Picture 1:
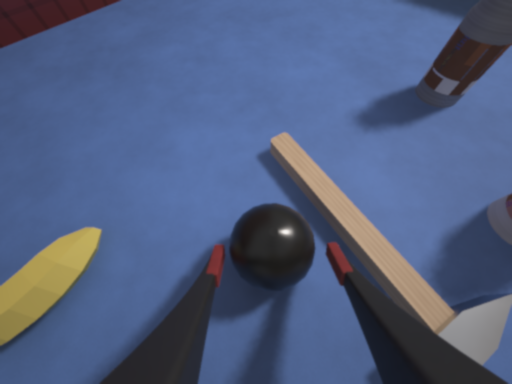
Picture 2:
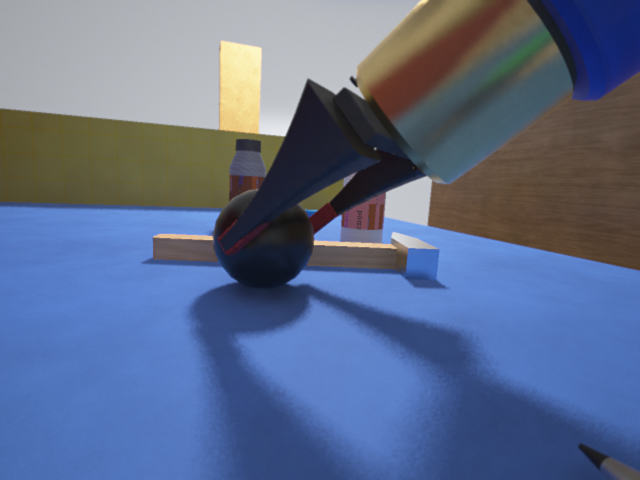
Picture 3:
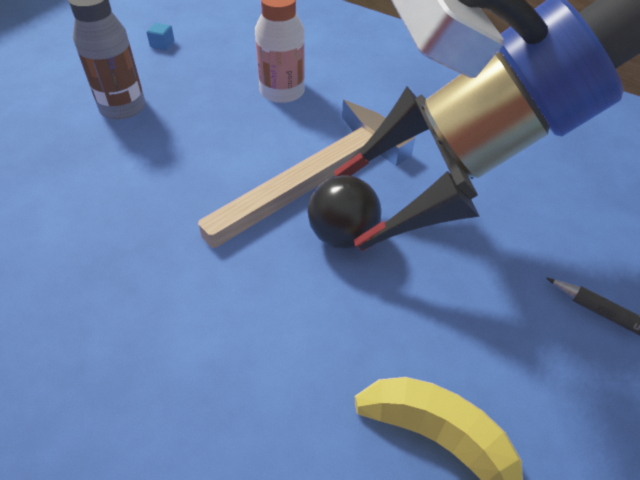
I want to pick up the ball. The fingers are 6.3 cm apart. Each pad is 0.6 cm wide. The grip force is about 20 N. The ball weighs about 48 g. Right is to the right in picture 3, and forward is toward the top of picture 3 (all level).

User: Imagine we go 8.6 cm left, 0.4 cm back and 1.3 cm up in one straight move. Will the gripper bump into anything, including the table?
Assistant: No.
